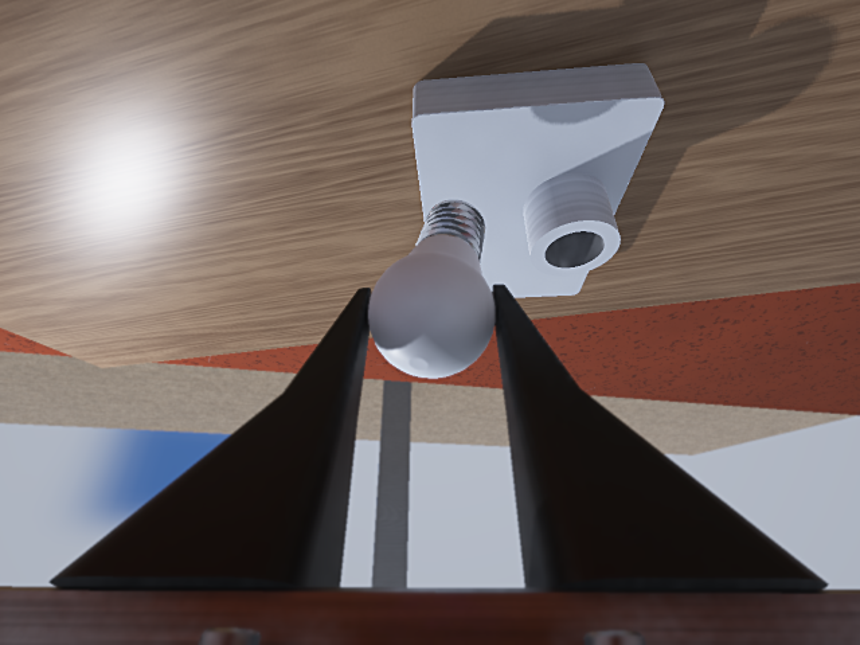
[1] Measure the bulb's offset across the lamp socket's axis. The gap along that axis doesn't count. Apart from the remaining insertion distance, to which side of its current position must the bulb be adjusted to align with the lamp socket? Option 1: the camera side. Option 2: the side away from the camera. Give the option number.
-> 2

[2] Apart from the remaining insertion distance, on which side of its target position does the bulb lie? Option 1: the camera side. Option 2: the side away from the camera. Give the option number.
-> 1

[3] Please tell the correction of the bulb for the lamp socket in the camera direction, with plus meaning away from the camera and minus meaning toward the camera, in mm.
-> +24.0 mm

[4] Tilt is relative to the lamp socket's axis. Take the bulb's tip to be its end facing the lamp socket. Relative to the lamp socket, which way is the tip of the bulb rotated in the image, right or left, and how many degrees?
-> Right, 7 degrees

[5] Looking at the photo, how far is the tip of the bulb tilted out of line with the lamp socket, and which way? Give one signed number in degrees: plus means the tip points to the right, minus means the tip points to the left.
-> 7°

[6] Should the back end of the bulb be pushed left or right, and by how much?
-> Right, 7°

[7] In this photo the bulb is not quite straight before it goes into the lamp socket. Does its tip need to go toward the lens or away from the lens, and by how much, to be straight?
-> Toward the lens, 16°

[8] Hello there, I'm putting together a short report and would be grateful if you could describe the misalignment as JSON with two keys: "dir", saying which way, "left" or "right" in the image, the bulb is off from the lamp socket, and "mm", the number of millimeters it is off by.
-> {"dir": "left", "mm": 32.3}

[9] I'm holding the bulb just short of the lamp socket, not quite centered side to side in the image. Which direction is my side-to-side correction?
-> Rightward.

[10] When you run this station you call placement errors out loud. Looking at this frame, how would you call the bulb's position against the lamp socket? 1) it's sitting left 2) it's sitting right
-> 1
